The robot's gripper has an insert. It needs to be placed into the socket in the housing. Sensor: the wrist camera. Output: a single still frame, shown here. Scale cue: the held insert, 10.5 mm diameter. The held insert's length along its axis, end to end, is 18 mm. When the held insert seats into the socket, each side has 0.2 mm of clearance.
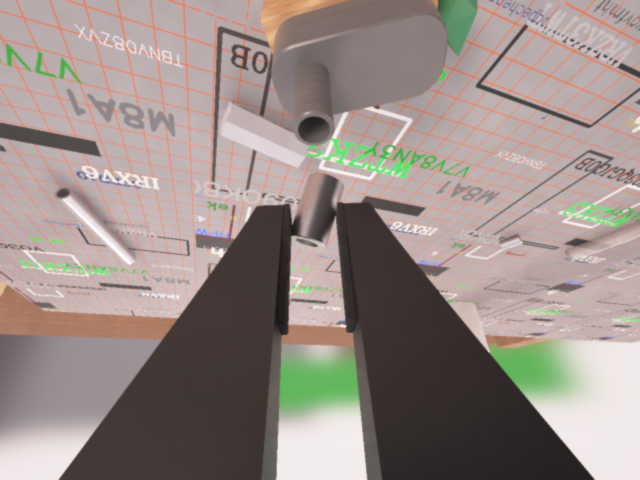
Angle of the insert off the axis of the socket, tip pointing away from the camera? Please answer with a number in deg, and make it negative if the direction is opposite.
-17

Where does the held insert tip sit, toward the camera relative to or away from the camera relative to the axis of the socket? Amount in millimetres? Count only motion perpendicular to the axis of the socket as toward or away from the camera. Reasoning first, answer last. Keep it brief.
Tip at [326, 182], socket at [314, 130]
Gap along the axis ≈ 27.5 mm
Pushed straight in, it lands at [322, 118]
Its miss has a component of 11.1 px toward the camera
Scale that way ≈ 2.56 px/mm
Offset = 11.1 / 2.56 = 4.3 mm
=> Toward, 4.3 mm
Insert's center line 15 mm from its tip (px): [310, 232]
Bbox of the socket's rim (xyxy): [298, 116, 330, 143]
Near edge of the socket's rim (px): [313, 116]
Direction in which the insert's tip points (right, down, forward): [0.29, -0.93, 0.23]
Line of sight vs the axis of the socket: 39°
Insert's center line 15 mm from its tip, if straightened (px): [328, 227]
